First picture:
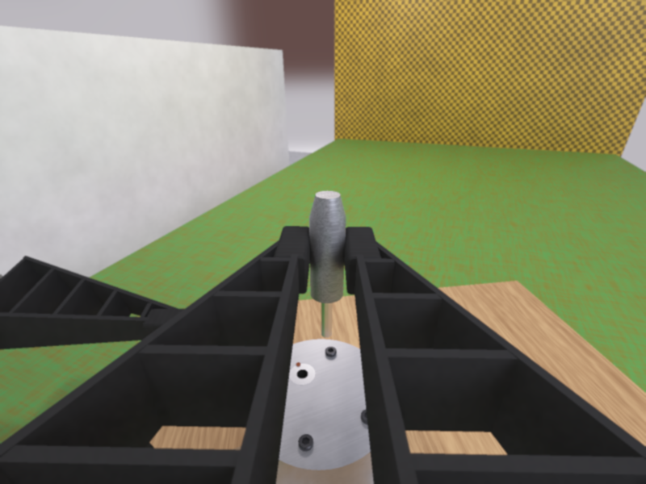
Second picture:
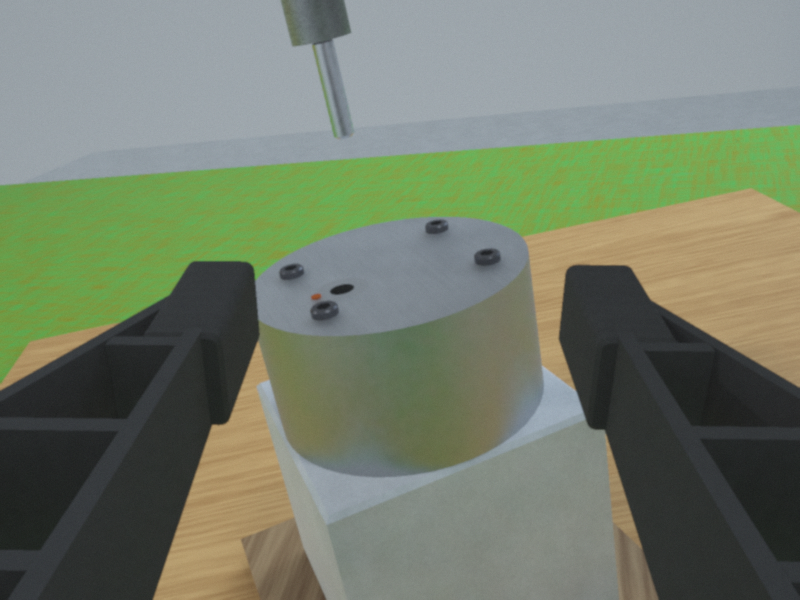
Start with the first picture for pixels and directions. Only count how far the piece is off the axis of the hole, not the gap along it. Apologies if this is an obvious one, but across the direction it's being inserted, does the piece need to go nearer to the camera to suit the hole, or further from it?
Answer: further

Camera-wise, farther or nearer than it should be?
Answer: Nearer

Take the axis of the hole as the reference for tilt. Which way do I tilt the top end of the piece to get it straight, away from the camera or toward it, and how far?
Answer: Toward the camera, 1.6 degrees

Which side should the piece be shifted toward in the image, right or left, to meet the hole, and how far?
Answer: Left, 9.7 mm

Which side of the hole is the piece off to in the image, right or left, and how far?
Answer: Right, 9.7 mm
